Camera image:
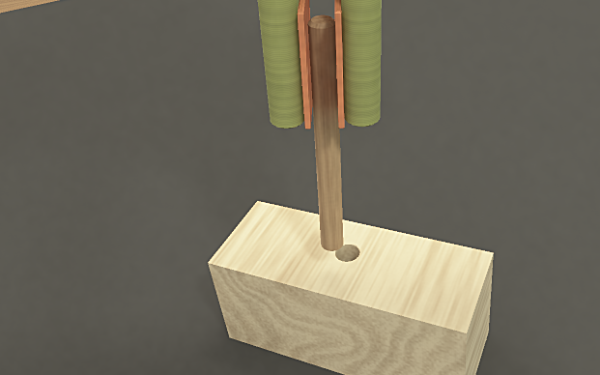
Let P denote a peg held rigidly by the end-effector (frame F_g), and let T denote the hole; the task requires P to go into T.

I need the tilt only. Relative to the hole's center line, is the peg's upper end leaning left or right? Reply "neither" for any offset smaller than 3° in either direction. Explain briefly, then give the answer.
Leading end at (332, 245)
50 mm back along its center line: (323, 45)
If it were straight, that would be at (305, 46)
The difference has a component of 17.3 px right
At about 5.43 px/mm, that's 17.3 / 5.43 = 3.2 mm
Its upper end leans asin(3.2 / 50) = 4° that way, so its leading end points left
Answer: right
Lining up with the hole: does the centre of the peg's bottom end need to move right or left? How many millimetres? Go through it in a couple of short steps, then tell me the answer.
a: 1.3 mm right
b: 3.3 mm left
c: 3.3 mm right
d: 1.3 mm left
Leading end at (332, 245), hole at (347, 252)
Gap along the axis ≈ 8.7 mm
Pushed straight in, it lands at (335, 272)
Its miss has a component of 13.9 px left
Scale that way ≈ 4.16 px/mm
Offset = 13.9 / 4.16 = 3.3 mm
Answer: c
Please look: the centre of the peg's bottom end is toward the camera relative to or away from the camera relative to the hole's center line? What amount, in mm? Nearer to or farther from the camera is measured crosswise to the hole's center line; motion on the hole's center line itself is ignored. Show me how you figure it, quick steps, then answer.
Leading end at (332, 245), hole at (347, 252)
Gap along the axis ≈ 8.7 mm
Pushed straight in, it lands at (335, 272)
Its miss has a component of 18.3 px toward the camera
Scale that way ≈ 2.97 px/mm
Offset = 18.3 / 2.97 = 6.2 mm
Answer: toward, 6.2 mm
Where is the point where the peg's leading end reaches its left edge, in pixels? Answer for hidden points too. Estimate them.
(323, 245)
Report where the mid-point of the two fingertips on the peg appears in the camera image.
(325, 104)
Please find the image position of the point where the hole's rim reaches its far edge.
(346, 243)
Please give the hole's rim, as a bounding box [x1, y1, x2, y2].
[335, 243, 359, 261]
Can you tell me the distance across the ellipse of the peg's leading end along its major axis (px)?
17 px
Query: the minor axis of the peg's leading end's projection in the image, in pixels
12 px
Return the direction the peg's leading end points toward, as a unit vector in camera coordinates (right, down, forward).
[0.03, 0.82, 0.57]
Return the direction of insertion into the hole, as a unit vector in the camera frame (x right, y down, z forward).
[0.10, 0.82, 0.57]
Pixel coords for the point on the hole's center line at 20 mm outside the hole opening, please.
(339, 188)
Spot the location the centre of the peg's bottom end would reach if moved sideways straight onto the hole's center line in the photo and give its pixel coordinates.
(344, 225)
